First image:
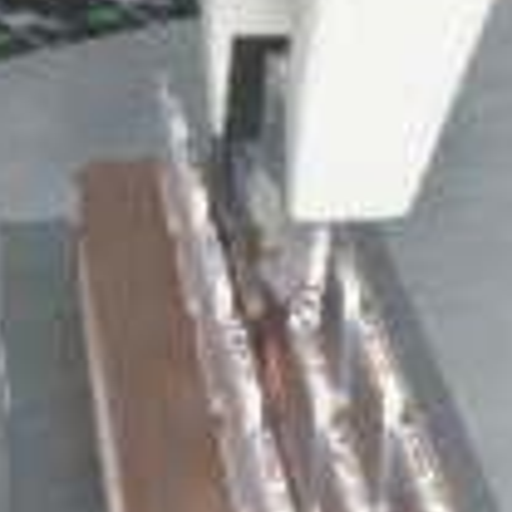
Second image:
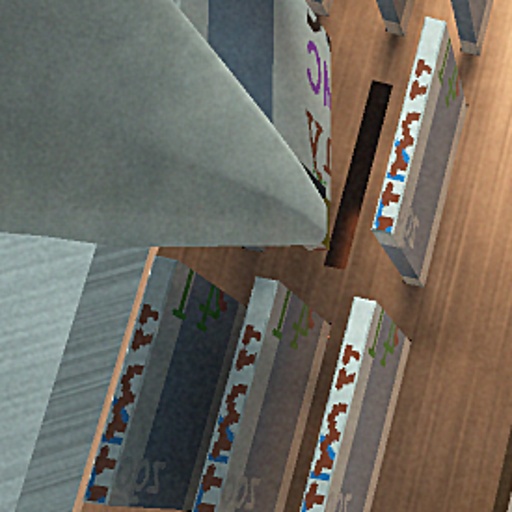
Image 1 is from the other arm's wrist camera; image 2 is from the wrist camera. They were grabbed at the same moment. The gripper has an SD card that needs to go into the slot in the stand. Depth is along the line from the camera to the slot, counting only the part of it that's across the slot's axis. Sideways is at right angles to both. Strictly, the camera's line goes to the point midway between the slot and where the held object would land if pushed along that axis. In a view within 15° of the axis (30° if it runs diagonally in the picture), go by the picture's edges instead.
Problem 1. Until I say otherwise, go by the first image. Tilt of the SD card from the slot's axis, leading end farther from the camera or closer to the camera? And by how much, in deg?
2° closer
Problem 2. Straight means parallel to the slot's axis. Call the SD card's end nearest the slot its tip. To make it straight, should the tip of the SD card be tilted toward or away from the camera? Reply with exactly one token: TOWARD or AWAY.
AWAY
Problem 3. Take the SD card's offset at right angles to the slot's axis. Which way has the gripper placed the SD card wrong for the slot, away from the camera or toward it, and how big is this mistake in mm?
Away from the camera, 1.9 mm.
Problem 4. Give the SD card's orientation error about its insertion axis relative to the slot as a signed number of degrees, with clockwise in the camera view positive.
-13°
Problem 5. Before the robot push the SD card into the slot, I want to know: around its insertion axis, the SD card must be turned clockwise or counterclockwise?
Clockwise
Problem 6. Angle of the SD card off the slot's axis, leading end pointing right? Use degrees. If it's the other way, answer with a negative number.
-4
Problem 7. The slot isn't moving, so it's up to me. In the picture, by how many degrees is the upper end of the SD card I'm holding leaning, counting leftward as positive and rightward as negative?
-4°
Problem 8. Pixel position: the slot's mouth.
(271,370)
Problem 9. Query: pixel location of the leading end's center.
(279,292)
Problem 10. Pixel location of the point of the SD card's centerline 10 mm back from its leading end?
(287,229)
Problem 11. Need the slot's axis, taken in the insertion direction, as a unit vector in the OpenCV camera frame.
[-0.04, 0.79, 0.61]
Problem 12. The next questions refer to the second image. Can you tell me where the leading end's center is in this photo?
(320,144)
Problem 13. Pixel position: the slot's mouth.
(358,173)
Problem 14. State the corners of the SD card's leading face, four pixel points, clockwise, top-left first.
(311,39), (331,40), (330,251), (309,251)
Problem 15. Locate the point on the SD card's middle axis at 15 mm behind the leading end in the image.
(262,76)
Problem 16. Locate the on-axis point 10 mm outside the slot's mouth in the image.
(338,138)
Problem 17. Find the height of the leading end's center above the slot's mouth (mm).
12.0
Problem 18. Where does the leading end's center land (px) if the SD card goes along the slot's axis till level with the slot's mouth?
(347,185)
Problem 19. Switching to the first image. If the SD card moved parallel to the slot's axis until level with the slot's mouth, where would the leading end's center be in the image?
(276,364)
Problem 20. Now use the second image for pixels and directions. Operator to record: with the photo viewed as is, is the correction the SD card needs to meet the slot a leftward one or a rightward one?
Rightward
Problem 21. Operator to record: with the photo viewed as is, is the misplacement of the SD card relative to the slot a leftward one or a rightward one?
Leftward
